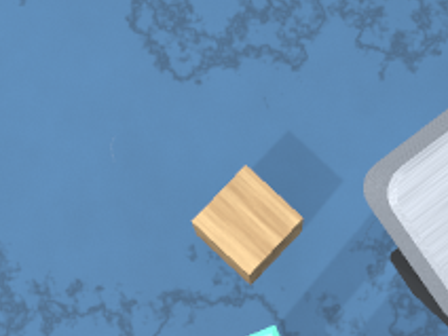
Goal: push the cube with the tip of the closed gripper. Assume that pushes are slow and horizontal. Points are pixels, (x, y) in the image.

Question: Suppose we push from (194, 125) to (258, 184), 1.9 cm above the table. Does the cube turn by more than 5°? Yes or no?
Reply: Yes
